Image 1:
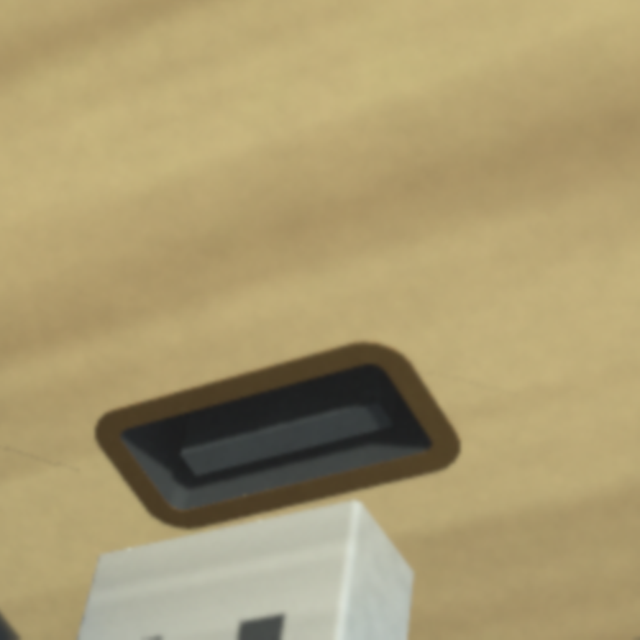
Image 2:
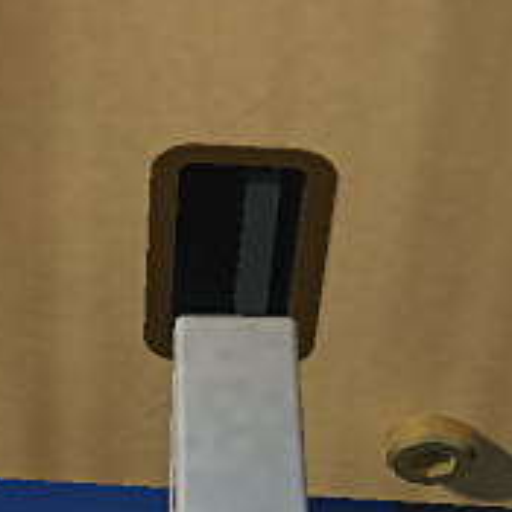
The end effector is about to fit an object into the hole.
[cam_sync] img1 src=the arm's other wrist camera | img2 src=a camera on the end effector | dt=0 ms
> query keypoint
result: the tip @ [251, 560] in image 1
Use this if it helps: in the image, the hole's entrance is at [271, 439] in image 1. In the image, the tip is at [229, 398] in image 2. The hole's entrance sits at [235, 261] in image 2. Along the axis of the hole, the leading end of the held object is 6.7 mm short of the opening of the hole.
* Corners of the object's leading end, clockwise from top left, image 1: [96, 550], [359, 493], [417, 571], [154, 620]
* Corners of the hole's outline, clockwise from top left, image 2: [179, 160], [310, 167], [286, 352], [168, 345]
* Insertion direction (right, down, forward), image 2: [0.05, -0.64, 0.77]
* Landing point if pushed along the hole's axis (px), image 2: [230, 258]
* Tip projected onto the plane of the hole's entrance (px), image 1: [273, 435]
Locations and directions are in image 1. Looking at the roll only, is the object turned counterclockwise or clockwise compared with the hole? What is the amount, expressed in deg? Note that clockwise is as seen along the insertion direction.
Counterclockwise, 1 degree
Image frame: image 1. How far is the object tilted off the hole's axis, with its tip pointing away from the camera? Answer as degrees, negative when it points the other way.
-3
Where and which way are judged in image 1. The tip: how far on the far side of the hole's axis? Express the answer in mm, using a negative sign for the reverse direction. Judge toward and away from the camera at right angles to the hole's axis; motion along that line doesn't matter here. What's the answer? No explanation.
-0.3
